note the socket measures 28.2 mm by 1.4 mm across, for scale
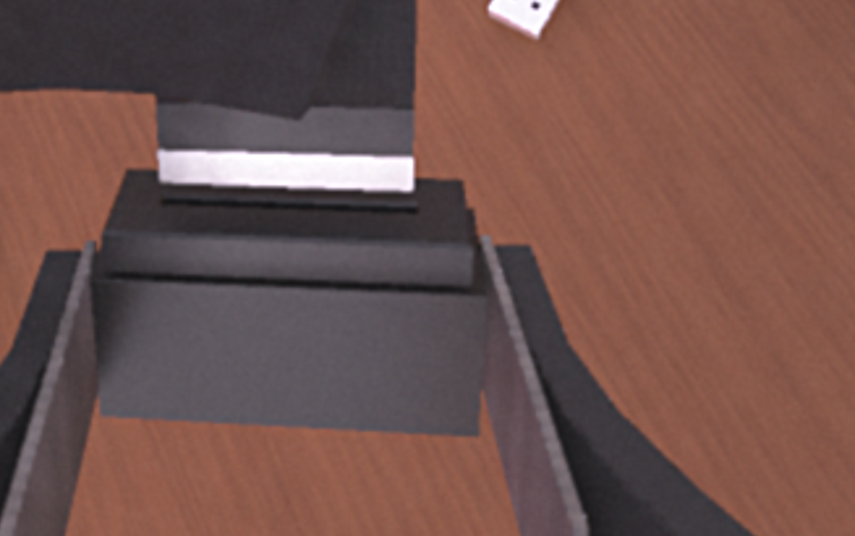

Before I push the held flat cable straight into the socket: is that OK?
Yes. It's lined up and straight, so slide it straight in.
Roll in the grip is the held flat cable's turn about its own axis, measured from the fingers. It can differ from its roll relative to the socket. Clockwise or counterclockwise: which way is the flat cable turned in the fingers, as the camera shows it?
clockwise
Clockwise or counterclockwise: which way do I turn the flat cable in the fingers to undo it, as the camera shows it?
counterclockwise
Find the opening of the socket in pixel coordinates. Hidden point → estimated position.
(288, 203)
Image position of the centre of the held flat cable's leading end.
(285, 183)
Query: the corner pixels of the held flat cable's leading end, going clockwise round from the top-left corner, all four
(164, 177), (409, 185), (409, 190), (163, 182)
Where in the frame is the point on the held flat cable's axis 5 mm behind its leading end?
(284, 144)
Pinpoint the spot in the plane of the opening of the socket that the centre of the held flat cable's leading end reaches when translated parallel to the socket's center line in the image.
(285, 203)
